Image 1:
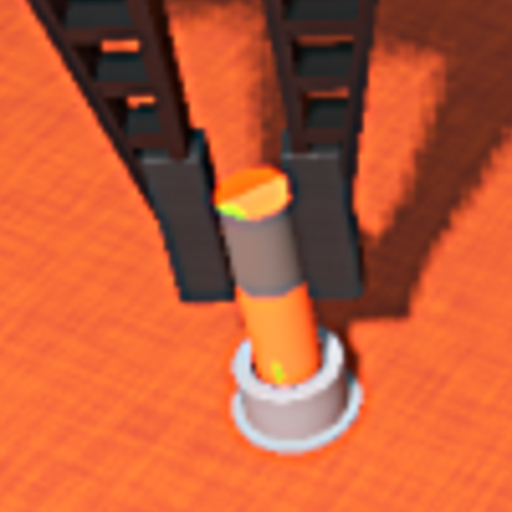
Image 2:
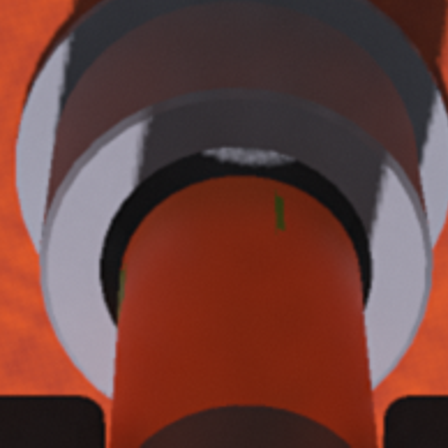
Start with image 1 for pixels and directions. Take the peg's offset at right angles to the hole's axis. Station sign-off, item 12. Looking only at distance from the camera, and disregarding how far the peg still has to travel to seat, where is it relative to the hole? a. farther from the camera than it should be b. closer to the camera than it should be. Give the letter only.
b
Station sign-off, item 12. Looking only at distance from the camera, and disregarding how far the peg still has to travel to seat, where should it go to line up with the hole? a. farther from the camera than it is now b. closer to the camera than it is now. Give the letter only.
a
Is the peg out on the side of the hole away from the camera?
No
